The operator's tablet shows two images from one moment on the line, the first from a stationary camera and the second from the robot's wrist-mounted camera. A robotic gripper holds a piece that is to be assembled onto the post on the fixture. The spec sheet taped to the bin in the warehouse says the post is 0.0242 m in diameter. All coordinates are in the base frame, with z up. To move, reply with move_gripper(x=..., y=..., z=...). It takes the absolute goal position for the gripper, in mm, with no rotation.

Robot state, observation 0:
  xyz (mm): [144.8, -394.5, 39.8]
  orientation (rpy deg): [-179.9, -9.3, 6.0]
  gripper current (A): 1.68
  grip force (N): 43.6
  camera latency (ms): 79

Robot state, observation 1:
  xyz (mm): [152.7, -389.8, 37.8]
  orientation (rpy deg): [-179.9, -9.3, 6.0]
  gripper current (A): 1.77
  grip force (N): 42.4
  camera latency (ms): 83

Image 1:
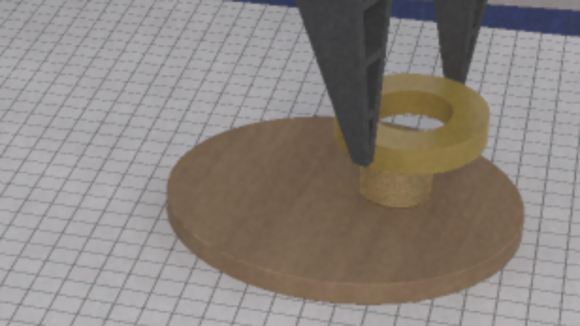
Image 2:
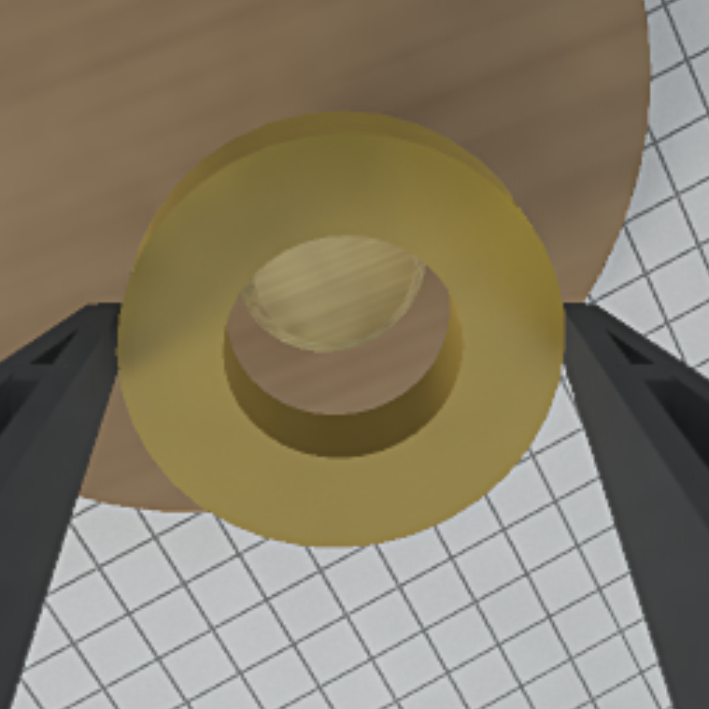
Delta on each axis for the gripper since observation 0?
[7.9, 4.7, -2.0]
